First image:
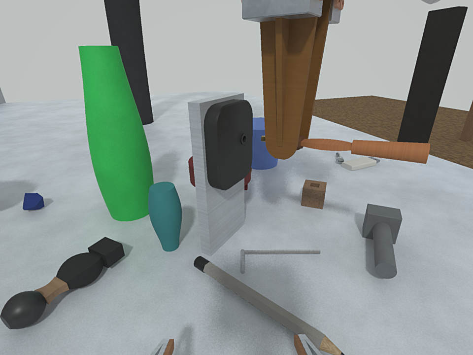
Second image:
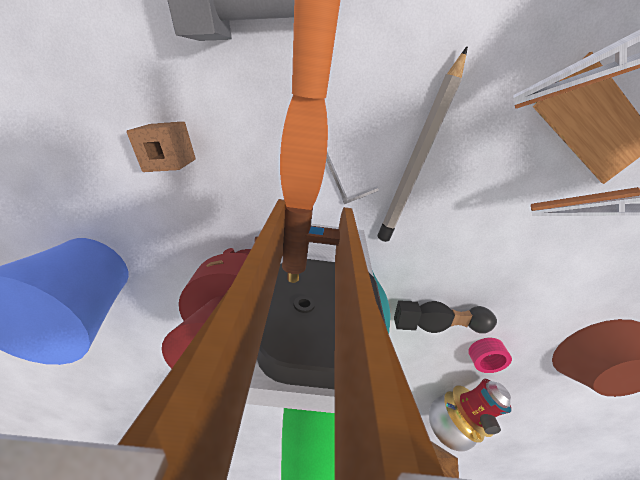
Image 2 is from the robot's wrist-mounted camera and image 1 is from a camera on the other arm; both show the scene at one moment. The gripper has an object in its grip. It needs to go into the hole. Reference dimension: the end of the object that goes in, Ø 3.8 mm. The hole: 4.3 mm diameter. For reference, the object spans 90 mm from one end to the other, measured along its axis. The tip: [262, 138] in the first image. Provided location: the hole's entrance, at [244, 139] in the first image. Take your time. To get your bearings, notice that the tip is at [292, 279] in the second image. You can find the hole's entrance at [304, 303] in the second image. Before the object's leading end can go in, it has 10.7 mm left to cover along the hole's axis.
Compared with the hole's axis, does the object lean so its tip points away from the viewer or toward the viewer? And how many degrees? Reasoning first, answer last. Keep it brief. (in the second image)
Tip at [292, 279]
50 mm back along its center line: [306, 122]
If it were straight, that would be at [307, 120]
The difference has a component of 1.9 px toward the viewer
At about 0.66 px/mm, that's 1.9 / 0.66 = 2.9 mm
Its tail end leans asin(2.9 / 50) = 3° that way, so its tip points away from the viewer
Answer: away, 3°

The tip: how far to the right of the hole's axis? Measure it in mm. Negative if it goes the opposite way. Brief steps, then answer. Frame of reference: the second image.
Tip at [292, 279], hole at [304, 303]
Gap along the axis ≈ 10.7 mm
Pushed straight in, it lands at [290, 302]
Its miss has a component of 13.6 px to the left
Scale that way ≈ 2.81 px/mm
Offset = 13.6 / 2.81 = 4.8 mm
Answer: -4.8
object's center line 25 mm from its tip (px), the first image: [298, 141]
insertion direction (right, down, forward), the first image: [-0.84, -0.21, 0.49]
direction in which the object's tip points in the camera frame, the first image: [-0.84, -0.16, 0.52]
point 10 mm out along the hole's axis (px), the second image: [307, 281]
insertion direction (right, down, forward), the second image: [-0.12, 0.85, 0.51]
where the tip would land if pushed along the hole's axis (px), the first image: [248, 136]
